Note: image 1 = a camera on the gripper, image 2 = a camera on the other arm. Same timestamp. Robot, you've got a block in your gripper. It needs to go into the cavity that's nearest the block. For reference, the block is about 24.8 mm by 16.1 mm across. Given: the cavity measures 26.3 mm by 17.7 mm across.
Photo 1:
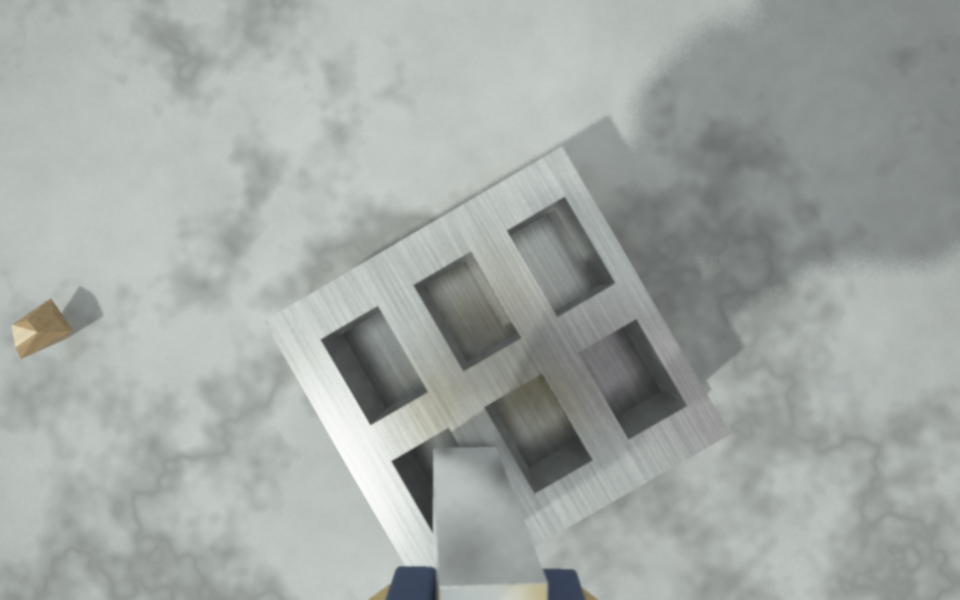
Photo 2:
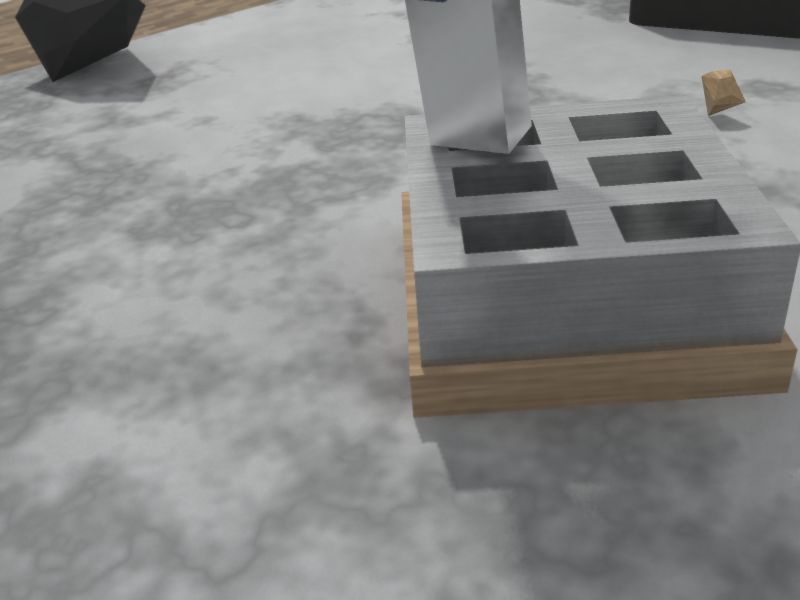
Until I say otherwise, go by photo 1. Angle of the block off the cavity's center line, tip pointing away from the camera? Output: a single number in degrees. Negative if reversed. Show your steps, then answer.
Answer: Tip at (464,494)
30 mm back along its center line: (473,551)
If it were straight, that would be at (458,543)
The difference has a component of 5.6 px farther from the camera
At about 4.8 px/mm, that's 5.6 / 4.8 = 1.2 mm
Its tail end leans asin(1.2 / 30) = 2° that way, so its tip points closer to the camera
So: -2
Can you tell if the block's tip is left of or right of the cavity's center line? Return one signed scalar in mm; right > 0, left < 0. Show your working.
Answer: Tip at (464,494), cavity at (444,487)
Gap along the axis ≈ 1.7 mm
Pushed straight in, it lands at (464,491)
Its miss has a component of 20.3 px right
Scale that way ≈ 3.81 px/mm
Offset = 20.3 / 3.81 = 5.3 mm
So: 5.3
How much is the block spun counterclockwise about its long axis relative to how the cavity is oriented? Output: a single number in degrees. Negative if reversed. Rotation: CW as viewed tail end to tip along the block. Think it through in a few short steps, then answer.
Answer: Across its tip, its midline runs from (433,494) to (495,493)
Matched to the cavity, that would run from (437,510) to (491,477)
So it's rolled about 31° clockwise
So: -31
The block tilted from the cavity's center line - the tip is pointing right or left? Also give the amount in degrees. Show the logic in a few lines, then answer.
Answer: Tip at (464,494)
30 mm back along its center line: (473,551)
If it were straight, that would be at (458,543)
The difference has a component of 17.0 px right
At about 4.82 px/mm, that's 17.0 / 4.82 = 3.5 mm
Its tail end leans asin(3.5 / 30) = 7° that way, so its tip points left
So: 7° left
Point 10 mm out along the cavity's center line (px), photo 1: (441,501)
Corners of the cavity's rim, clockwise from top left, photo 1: (390,461), (448,427), (499,514), (441,547)
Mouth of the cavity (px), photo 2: (491,135)
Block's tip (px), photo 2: (480,136)
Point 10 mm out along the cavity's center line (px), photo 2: (491,102)
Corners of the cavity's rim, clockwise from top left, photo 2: (445,126), (532,119), (541,144), (448,151)
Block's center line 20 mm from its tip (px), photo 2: (472,71)
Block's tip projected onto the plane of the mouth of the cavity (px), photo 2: (480,141)
